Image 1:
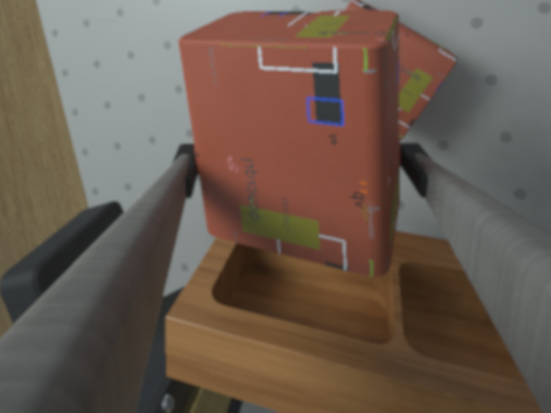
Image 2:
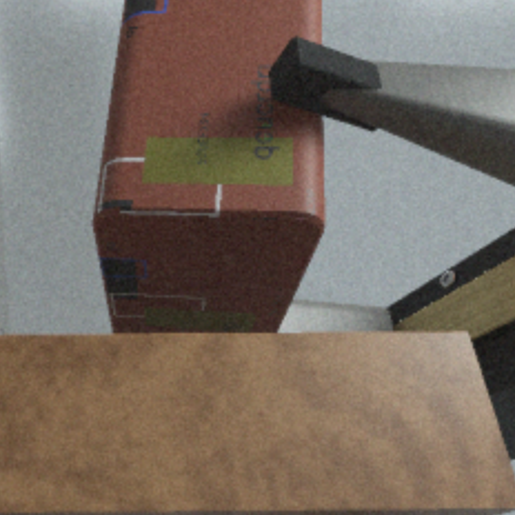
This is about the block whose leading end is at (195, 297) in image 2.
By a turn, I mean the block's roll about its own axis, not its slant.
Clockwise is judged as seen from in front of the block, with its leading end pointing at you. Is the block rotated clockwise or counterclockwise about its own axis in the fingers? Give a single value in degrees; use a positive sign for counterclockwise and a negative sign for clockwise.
24

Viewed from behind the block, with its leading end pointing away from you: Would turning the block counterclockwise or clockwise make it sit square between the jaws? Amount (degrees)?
24 deg counterclockwise

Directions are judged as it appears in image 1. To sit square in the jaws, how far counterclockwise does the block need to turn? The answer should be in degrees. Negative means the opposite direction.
24

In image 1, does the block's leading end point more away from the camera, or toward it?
away
